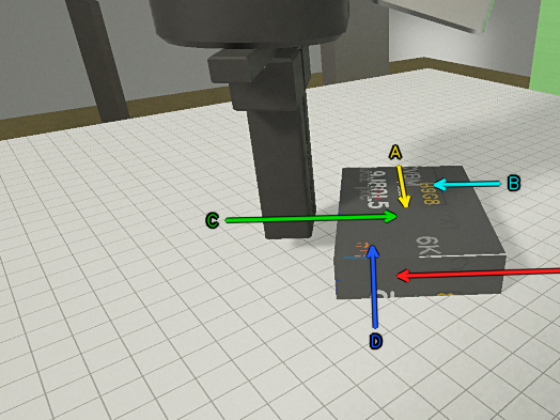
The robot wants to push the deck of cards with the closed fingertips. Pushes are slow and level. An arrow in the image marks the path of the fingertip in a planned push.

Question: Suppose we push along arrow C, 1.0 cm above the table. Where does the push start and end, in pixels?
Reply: From (226, 220) to (394, 216)

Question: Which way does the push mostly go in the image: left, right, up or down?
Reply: right

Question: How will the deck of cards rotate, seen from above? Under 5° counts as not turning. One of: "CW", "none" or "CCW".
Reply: none
